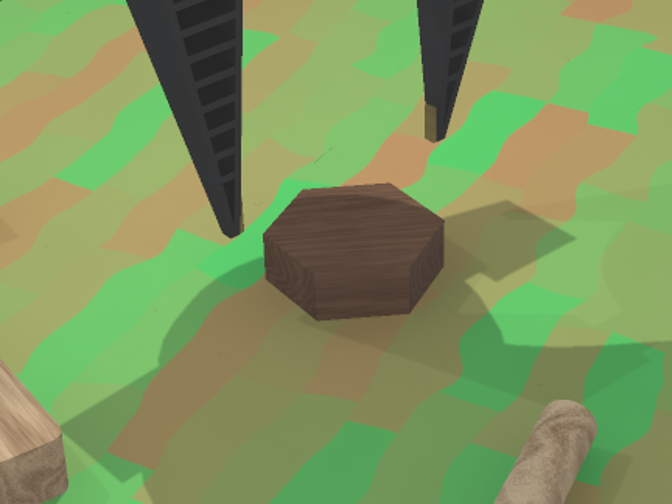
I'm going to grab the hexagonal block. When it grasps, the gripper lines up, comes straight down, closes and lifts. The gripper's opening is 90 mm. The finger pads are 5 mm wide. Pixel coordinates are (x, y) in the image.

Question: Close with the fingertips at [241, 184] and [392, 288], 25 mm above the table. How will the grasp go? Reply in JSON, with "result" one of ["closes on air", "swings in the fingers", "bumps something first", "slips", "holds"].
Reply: {"result": "closes on air"}
